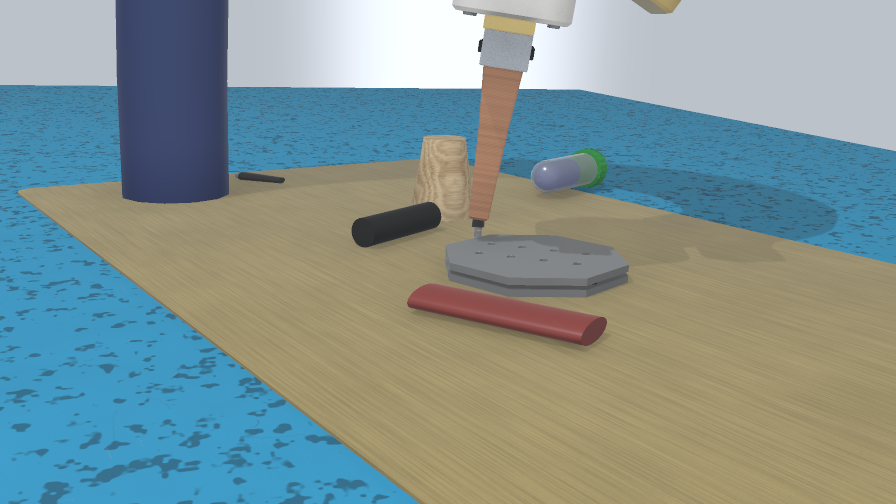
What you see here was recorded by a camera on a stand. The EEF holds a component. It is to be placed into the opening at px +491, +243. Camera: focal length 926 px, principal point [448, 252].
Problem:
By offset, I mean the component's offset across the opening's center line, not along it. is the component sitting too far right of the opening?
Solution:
no
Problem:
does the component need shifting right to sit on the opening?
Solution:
yes
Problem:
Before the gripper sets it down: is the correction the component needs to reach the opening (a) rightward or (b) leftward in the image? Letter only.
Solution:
a
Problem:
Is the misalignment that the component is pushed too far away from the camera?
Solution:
Yes
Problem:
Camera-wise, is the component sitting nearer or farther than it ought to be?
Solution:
farther
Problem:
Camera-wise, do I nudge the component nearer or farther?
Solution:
nearer
